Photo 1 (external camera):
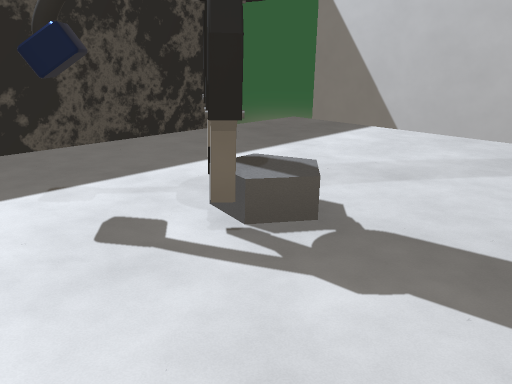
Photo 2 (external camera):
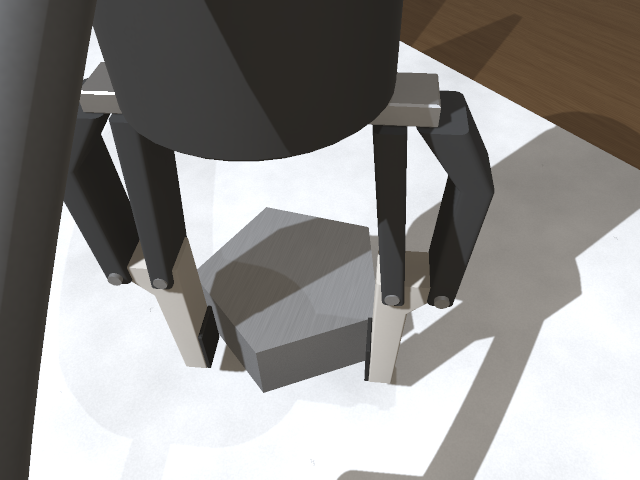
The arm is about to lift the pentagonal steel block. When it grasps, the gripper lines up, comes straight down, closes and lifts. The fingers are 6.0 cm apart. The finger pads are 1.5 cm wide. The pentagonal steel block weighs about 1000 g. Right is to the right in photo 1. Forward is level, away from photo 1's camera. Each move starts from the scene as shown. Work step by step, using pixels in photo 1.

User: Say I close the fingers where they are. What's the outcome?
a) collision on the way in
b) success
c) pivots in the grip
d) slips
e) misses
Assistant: Open fingertips: (218, 174) and (222, 197)
Their height above the table: 1.7 cm
Way in: clear.
The fingers overlap it by 1.3 cm from their tips.
They meet a corner or a slope.
That's too steep for friction to hold.
Answer: d

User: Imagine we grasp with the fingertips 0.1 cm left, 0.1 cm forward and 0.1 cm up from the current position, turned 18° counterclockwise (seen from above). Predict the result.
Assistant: Open fingertips: (204, 173) and (235, 194)
Their height above the table: 1.8 cm
Way in: a finger hits the pentagonal steel block at (246, 175).
Answer: A finger hits the pentagonal steel block on the way in.
